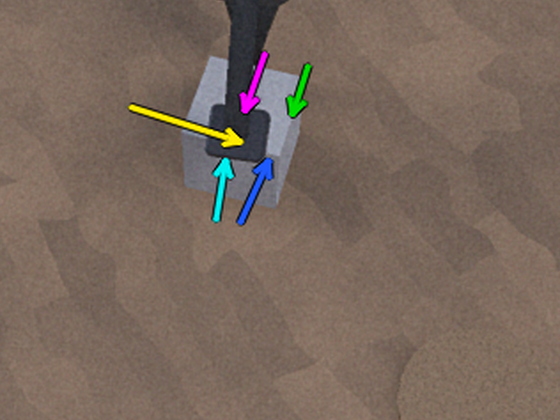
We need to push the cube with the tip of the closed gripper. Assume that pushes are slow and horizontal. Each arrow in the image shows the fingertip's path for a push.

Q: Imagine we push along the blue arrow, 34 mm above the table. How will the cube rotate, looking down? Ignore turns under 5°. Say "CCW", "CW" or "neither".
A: CCW
